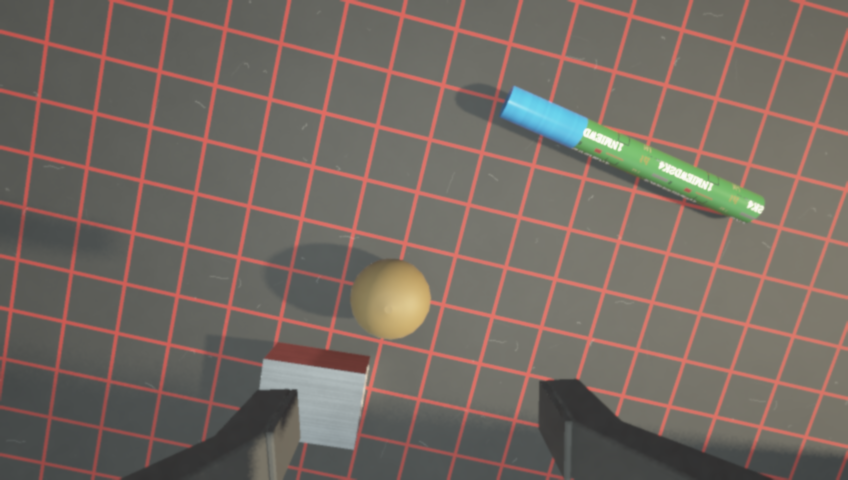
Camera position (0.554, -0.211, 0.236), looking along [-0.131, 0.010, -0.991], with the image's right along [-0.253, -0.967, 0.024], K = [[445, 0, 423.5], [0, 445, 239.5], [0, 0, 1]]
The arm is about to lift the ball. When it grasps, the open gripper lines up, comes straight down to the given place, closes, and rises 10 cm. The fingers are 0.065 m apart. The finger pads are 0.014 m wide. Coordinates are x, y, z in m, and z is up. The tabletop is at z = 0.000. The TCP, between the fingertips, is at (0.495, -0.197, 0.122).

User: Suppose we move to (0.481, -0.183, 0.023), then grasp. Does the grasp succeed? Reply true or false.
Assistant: false

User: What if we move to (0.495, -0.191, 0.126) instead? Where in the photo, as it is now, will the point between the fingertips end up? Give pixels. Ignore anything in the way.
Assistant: (397, 422)

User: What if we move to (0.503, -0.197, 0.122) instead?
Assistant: (412, 382)

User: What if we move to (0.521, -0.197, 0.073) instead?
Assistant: (399, 278)

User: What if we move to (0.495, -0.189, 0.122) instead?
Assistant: (391, 416)

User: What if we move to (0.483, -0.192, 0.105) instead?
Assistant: (413, 419)

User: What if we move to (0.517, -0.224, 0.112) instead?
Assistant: (488, 298)

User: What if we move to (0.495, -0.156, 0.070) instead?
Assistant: (313, 366)

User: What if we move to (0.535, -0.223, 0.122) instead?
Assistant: (476, 243)
